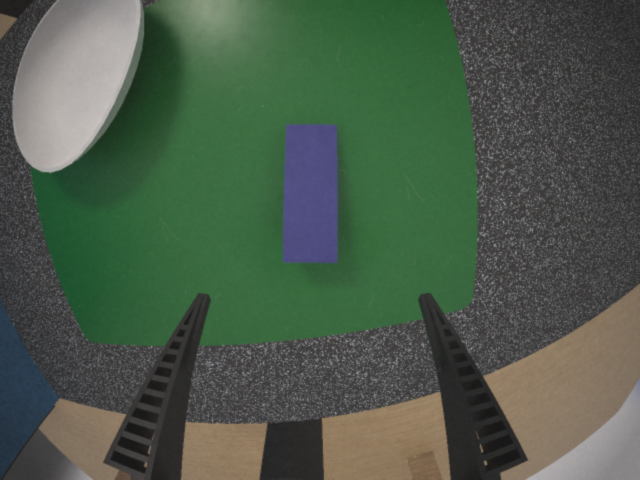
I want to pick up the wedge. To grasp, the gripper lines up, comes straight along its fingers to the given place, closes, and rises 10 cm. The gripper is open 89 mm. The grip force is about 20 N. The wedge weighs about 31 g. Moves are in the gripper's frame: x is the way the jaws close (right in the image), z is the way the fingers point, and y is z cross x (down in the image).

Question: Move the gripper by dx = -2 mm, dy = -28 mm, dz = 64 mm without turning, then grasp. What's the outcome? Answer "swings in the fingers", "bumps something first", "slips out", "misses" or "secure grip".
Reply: misses

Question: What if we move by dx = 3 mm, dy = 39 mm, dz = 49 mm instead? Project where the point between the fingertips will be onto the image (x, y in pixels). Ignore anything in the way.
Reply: [319, 271]

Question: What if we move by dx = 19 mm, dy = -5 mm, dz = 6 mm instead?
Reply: [360, 279]

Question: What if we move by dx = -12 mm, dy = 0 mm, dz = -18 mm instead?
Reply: [282, 338]

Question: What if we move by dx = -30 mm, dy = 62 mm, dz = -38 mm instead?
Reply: [259, 419]
